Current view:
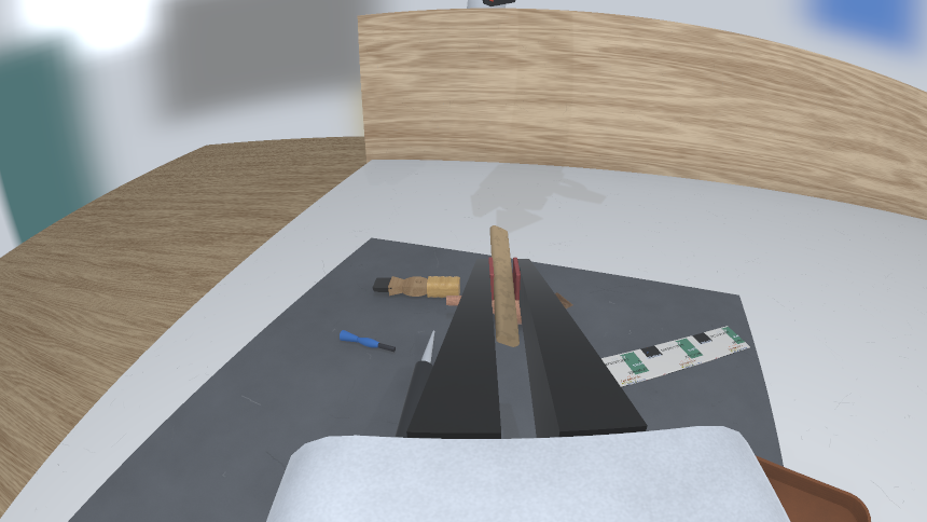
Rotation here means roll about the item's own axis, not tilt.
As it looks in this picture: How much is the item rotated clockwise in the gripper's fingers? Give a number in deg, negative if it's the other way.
28

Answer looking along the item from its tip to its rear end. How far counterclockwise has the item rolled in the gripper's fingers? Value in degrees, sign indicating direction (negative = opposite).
28

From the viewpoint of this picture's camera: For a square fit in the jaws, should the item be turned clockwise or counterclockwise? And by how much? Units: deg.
28° counterclockwise

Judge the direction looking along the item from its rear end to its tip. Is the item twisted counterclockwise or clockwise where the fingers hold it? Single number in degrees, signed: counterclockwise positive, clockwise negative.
-28
